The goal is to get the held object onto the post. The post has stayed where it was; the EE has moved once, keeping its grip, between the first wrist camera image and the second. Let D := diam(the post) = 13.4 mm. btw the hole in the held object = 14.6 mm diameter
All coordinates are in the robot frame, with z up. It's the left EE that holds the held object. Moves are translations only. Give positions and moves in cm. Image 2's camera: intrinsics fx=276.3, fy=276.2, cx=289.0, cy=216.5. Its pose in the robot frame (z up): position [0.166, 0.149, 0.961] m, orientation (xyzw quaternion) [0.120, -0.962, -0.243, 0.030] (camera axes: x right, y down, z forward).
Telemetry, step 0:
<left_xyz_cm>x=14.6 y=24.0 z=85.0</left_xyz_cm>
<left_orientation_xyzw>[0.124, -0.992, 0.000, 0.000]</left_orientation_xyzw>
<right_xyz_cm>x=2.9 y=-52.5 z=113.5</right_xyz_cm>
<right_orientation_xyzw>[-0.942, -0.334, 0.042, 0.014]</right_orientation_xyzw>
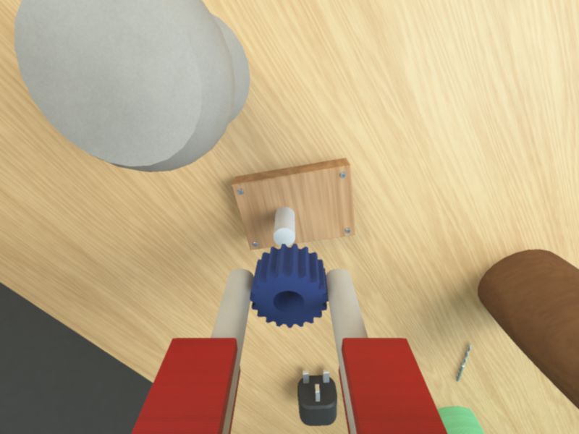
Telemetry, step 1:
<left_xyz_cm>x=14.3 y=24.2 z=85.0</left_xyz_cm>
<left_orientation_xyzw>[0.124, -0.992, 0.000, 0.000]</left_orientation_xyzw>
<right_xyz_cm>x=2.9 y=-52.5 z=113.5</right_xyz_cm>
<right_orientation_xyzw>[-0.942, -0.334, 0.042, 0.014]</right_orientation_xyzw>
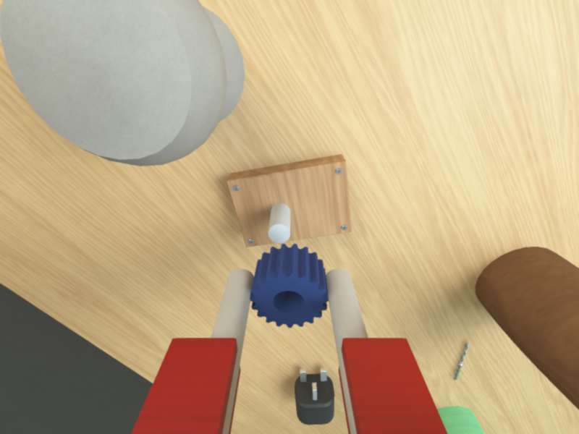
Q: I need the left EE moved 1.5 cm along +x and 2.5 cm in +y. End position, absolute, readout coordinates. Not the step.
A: x=15.8 y=26.7 z=85.0

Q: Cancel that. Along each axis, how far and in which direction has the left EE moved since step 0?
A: x=-0.3 y=0.2 z=0.0

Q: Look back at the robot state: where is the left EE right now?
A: x=14.3 y=24.2 z=85.0

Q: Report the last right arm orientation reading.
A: [-0.942, -0.334, 0.042, 0.014]
